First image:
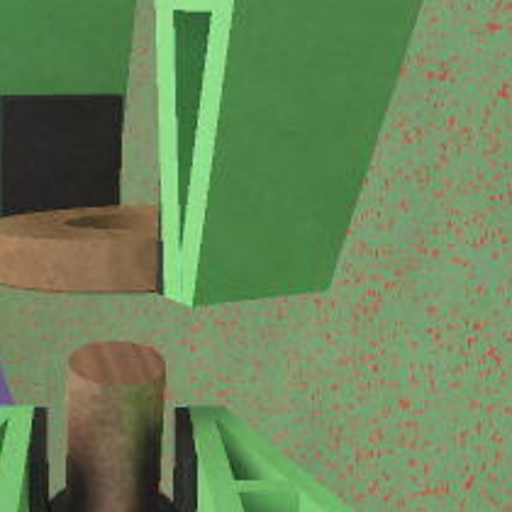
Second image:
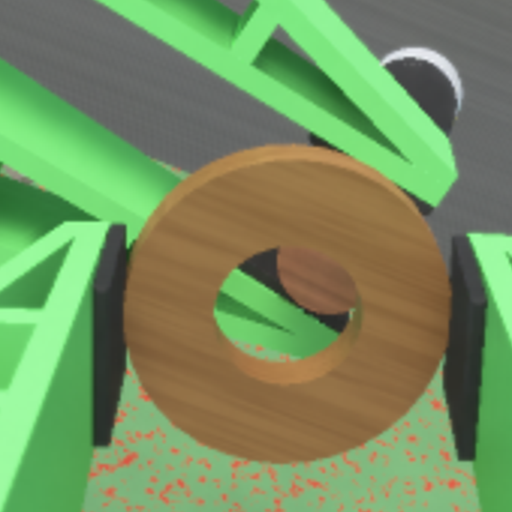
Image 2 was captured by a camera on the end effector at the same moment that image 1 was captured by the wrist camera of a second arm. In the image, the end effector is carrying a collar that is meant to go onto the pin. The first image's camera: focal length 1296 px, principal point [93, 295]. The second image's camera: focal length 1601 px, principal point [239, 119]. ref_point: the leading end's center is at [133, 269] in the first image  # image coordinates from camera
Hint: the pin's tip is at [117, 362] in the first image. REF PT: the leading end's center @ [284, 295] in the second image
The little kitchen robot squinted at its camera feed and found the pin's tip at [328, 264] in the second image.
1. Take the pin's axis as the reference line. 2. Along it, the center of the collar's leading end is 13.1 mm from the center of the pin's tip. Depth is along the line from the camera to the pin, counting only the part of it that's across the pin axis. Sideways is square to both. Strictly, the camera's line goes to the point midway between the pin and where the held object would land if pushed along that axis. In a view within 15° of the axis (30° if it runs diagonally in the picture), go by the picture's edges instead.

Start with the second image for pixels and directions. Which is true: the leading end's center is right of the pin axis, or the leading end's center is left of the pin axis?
left
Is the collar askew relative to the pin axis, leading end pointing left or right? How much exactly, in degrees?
14.9 degrees left
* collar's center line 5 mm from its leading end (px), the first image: [132, 225]
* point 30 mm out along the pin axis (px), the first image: [125, 118]
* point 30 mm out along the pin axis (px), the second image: [284, 350]
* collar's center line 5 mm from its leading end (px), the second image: [287, 314]
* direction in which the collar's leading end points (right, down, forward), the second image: [-0.05, -0.28, 0.96]
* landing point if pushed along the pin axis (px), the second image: [303, 261]
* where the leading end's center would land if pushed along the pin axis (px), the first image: [129, 372]
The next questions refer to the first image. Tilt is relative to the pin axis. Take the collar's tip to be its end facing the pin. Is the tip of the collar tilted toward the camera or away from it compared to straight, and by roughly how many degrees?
Toward the camera, 14.5°
